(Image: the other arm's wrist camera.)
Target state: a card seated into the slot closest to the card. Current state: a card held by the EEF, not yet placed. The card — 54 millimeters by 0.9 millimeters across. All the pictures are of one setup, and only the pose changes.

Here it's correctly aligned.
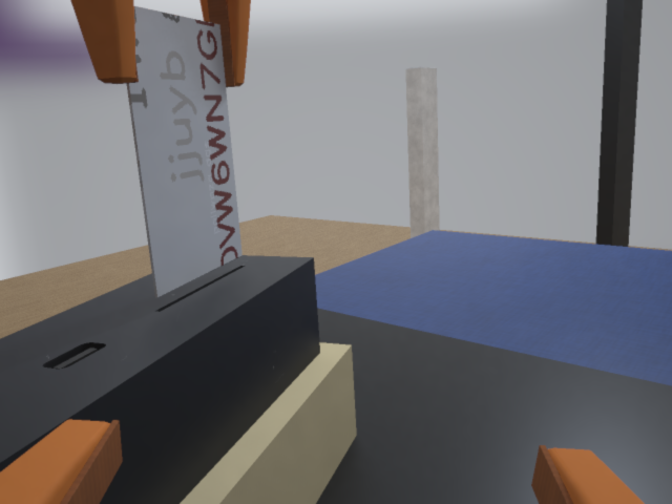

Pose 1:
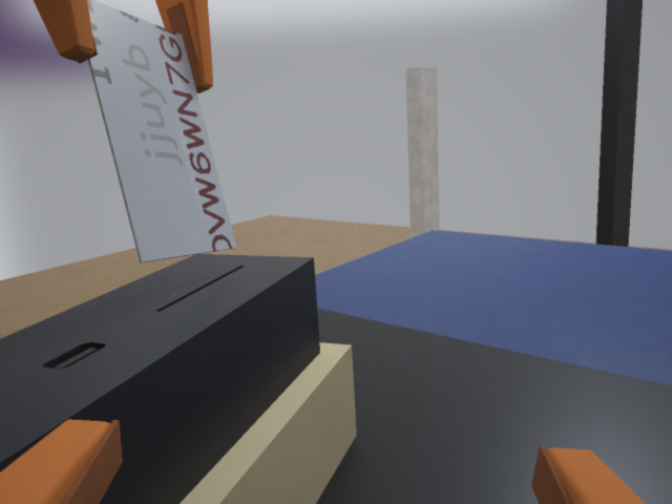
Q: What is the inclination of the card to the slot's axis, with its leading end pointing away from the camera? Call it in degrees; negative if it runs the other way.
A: -16
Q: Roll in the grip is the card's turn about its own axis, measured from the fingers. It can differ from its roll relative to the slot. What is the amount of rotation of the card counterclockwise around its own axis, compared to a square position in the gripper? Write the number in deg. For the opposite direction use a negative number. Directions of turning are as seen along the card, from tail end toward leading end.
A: 0
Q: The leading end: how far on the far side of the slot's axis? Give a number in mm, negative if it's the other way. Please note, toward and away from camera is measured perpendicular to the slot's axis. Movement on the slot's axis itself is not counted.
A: -0.6
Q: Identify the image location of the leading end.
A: [194, 254]
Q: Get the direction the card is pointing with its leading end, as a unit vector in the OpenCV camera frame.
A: [0.25, 0.97, -0.01]

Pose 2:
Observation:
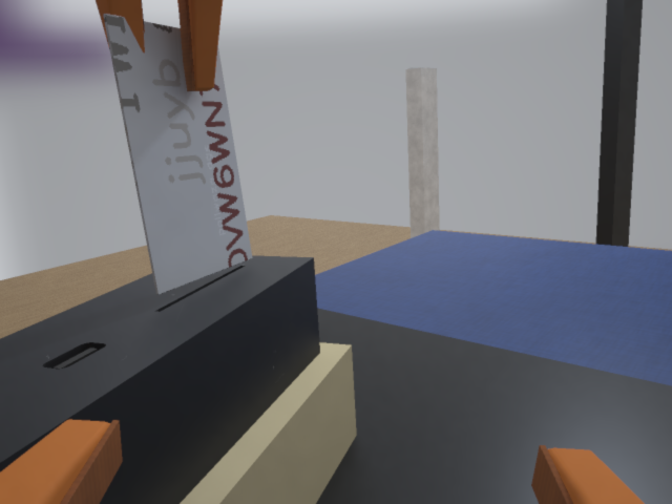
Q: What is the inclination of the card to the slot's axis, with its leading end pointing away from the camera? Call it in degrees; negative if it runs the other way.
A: -5
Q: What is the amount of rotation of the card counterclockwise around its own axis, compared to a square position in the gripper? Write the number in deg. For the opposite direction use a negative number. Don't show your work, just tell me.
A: 31
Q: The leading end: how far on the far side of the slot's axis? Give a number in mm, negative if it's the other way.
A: 3.4
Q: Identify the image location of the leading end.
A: [209, 274]
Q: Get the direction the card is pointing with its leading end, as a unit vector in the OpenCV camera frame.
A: [0.13, 0.98, 0.16]
